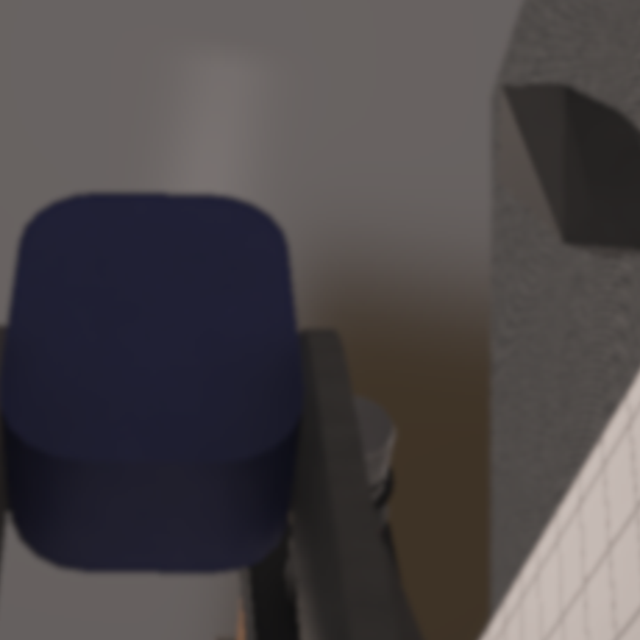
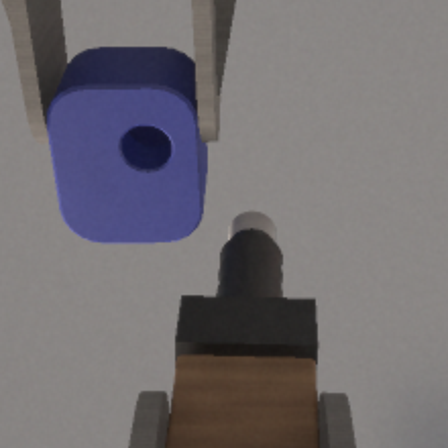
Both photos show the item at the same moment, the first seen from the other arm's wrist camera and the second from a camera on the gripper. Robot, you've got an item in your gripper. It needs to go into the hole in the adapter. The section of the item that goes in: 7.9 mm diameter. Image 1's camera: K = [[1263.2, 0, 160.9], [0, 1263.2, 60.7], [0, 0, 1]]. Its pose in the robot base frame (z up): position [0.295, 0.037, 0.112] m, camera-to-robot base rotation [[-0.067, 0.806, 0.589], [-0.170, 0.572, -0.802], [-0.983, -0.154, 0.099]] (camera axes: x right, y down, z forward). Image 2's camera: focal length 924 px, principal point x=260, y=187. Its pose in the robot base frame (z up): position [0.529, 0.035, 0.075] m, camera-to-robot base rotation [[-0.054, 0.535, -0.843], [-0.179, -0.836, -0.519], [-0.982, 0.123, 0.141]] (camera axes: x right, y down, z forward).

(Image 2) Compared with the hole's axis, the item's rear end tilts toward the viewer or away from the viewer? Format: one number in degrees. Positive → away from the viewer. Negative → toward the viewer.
-1
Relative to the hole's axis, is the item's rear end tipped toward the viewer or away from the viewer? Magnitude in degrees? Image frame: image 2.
toward, 1°
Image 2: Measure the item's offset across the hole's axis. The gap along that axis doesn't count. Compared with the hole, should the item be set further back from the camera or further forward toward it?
Further forward
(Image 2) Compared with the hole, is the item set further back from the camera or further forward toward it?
Further back
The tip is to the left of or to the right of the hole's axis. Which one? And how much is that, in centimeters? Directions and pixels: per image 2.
right, 1.9 cm
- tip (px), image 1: x=356, y=424
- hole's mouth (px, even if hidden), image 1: x=189, y=463
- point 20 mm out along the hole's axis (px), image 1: x=184, y=585
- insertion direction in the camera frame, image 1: [0.02, -0.81, -0.58]
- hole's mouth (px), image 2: x=146, y=148
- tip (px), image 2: x=252, y=229
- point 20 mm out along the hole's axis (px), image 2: x=132, y=213
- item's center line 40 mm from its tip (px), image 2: x=245, y=399
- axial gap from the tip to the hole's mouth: 0.8 cm
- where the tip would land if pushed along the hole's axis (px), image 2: x=252, y=203
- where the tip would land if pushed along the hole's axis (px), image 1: x=364, y=372
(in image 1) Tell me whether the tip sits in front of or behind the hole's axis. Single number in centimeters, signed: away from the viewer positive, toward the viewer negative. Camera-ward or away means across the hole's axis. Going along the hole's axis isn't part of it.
1.4
